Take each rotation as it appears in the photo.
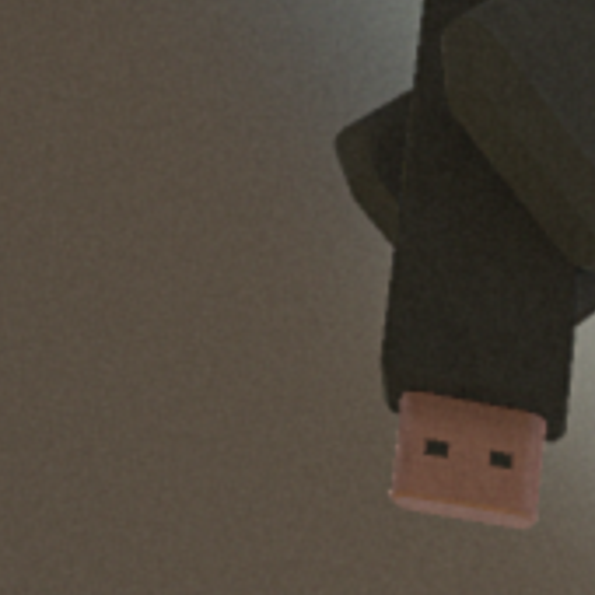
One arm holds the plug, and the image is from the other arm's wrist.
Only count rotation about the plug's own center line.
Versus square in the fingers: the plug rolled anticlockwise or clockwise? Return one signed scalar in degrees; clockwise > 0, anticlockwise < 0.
-26

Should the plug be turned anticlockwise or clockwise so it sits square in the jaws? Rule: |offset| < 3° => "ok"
Clockwise
